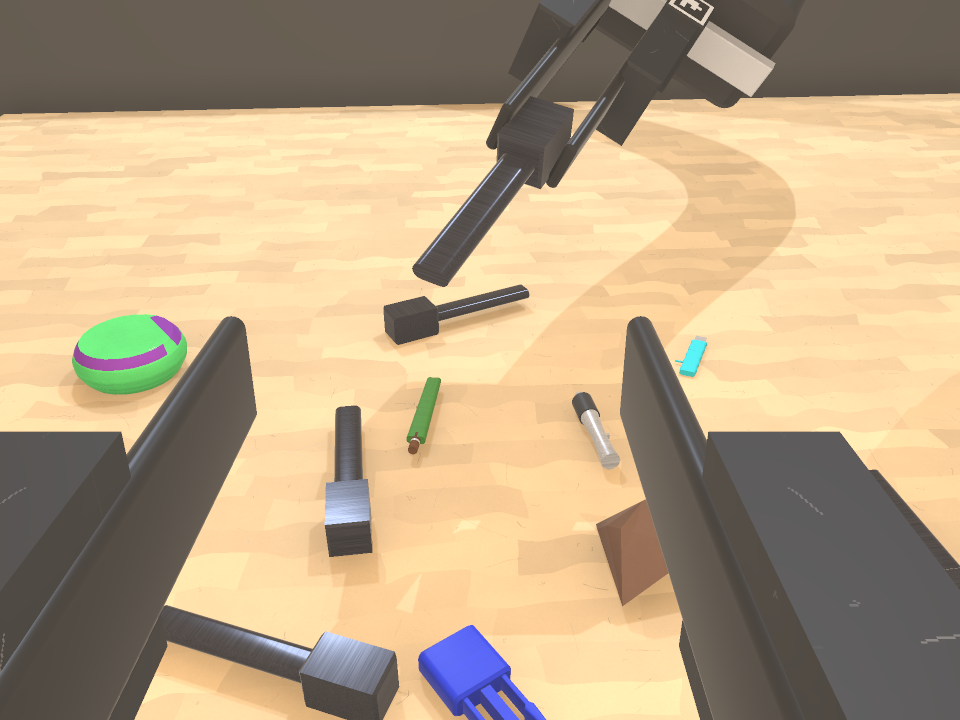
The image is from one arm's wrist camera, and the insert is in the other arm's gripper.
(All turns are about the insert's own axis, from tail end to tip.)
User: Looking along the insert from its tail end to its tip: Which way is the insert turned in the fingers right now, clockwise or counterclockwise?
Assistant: clockwise
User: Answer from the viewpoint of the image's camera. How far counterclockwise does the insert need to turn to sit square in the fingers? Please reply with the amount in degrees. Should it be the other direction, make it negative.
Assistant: -19
